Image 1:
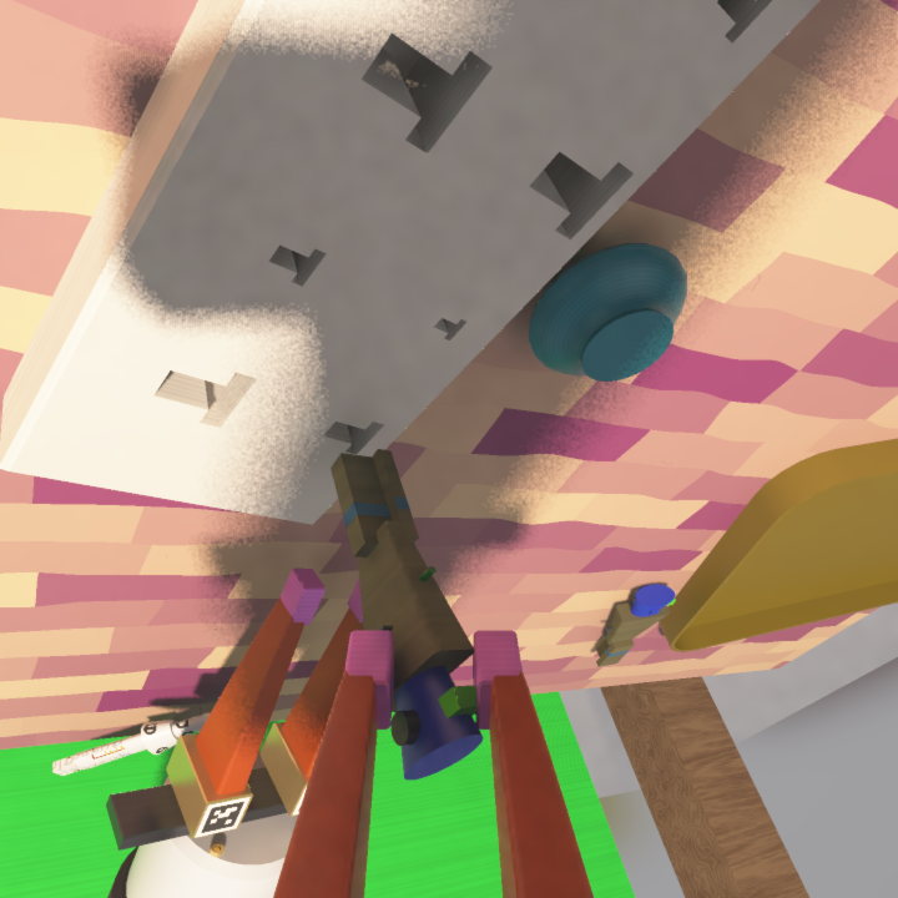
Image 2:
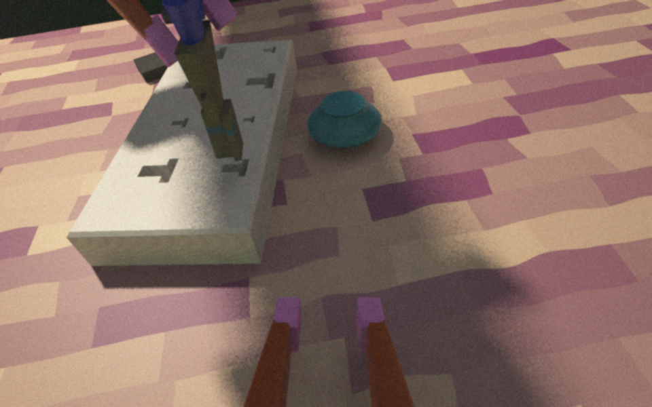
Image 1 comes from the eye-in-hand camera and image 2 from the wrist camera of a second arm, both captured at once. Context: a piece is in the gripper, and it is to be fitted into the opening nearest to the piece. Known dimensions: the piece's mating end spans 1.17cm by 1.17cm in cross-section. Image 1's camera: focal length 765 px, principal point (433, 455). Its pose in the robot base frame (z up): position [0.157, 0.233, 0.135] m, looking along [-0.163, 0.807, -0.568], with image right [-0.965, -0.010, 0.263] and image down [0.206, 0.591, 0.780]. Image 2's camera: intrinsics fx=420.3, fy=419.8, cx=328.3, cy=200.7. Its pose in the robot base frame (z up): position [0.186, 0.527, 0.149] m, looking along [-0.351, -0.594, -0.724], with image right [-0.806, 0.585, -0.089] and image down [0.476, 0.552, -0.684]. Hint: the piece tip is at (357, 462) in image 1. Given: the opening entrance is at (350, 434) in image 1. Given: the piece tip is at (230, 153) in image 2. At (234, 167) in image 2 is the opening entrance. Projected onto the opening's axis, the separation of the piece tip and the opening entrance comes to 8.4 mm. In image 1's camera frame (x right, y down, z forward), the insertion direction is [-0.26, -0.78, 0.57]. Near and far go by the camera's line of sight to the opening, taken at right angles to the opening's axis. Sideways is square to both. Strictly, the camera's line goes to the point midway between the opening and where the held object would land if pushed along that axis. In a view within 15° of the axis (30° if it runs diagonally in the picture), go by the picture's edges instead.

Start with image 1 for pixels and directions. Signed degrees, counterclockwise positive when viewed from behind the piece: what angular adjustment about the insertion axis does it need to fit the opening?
-7.3
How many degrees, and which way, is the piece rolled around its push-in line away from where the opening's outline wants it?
7.3° counterclockwise.
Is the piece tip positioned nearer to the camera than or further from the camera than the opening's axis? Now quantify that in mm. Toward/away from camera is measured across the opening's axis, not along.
0.0 mm
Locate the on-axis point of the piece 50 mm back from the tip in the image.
(415, 662)
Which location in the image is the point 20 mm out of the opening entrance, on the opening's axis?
(368, 503)
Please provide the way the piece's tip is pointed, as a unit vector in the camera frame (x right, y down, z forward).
[-0.28, -0.78, 0.57]
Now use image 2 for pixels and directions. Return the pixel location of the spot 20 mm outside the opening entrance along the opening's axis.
(223, 133)
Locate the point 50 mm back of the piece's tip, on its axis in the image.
(196, 47)
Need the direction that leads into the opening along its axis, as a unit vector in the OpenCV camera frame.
[0.09, 0.68, 0.72]
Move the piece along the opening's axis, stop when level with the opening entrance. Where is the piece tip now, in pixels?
(234, 167)
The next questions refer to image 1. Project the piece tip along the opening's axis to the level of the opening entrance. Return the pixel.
(350, 434)
